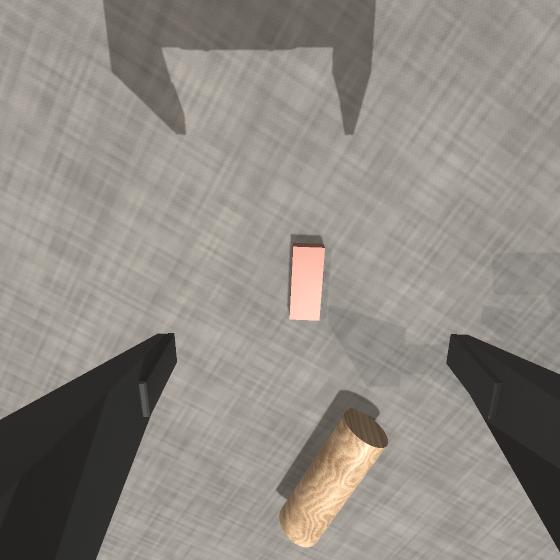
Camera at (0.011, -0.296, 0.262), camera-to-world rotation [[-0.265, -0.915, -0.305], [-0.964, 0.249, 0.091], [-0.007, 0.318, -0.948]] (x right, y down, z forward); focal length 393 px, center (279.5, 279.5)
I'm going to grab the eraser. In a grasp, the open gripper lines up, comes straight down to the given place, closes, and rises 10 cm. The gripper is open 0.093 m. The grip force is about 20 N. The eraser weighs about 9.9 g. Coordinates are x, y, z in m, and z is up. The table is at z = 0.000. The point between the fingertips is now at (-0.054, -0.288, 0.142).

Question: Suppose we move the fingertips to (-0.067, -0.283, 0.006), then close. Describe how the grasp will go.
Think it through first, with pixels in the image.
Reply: Open fingertips: (226, 269) and (362, 270)
Their height above the table: 0.006 m
Way in: clear.
The fingers overlap it by 0.006 m from their tips.
Width at the pads: 0.021 m
Once gripped, the pads press on it about 5° from head-on.
Weight: about 9.9 g
Center of mass: (306, 282), 0.009 m horizontally from the middle of where it's gripped
The pads can hold that.
Answer: It's held firmly, and lifts cleanly.
